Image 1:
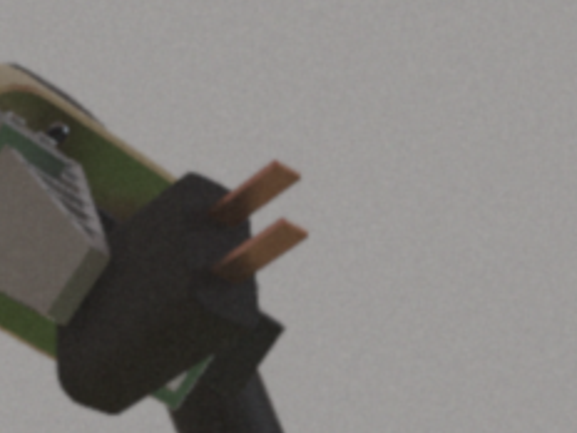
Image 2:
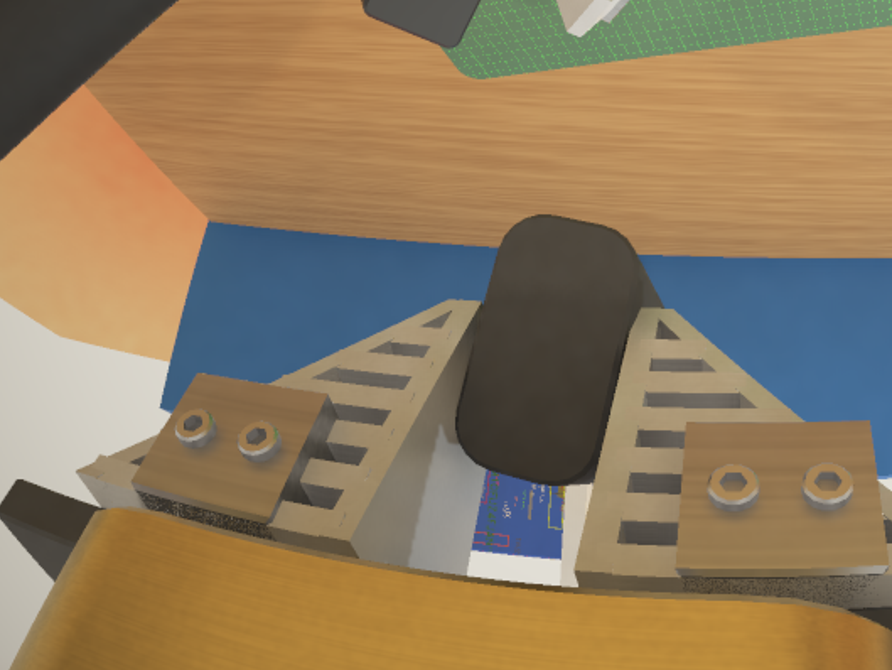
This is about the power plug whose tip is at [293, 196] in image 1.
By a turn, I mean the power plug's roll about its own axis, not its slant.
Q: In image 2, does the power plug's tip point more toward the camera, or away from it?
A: Away
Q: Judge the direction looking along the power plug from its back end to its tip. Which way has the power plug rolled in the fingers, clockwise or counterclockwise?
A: Clockwise
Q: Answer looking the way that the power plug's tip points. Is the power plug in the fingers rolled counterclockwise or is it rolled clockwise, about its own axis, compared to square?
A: Clockwise
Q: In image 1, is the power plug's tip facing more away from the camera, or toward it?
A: Toward
